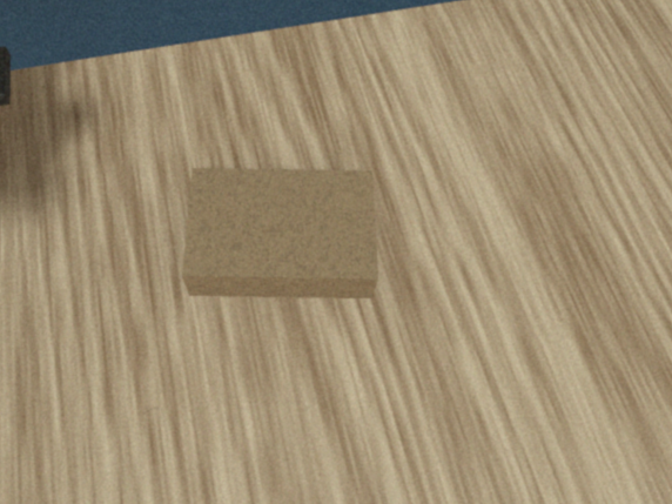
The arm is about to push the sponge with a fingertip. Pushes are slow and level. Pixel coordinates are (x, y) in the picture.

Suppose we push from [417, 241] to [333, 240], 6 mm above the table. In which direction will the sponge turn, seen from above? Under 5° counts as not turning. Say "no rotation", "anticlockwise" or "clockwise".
no rotation
